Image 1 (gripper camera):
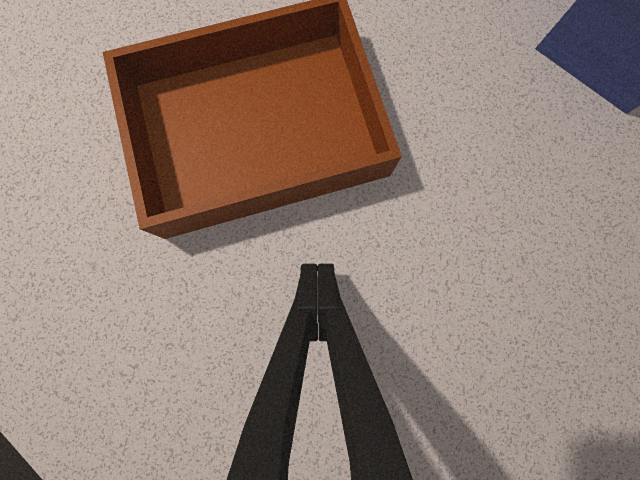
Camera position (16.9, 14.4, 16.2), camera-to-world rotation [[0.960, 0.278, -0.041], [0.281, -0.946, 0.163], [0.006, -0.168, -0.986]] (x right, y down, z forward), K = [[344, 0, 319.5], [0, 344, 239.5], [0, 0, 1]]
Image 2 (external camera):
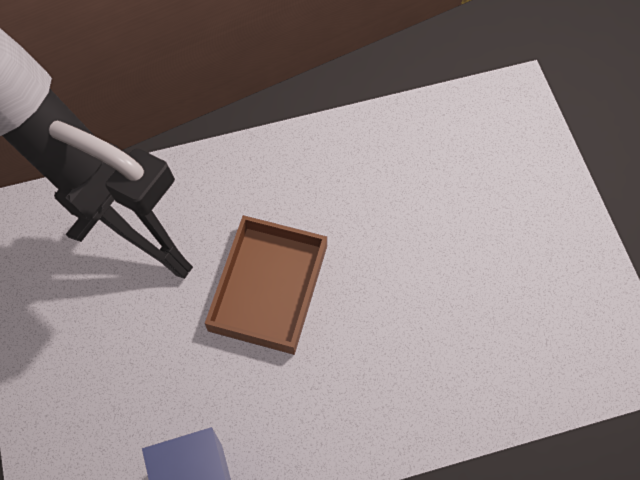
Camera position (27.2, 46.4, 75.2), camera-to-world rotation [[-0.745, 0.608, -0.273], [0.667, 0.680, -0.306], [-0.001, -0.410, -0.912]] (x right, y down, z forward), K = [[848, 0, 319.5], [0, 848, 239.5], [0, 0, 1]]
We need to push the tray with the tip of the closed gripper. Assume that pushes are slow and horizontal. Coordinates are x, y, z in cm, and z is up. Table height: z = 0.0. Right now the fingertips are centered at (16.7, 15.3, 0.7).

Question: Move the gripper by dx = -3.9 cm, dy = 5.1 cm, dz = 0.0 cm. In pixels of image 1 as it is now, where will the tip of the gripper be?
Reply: (269, 151)

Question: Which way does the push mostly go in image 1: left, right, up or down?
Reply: up

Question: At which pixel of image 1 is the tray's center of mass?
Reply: (255, 121)

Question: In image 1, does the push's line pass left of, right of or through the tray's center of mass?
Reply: Through it

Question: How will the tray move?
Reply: It slides along with almost no turn.

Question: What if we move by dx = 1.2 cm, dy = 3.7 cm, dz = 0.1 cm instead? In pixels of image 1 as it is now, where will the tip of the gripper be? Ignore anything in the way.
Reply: (365, 208)
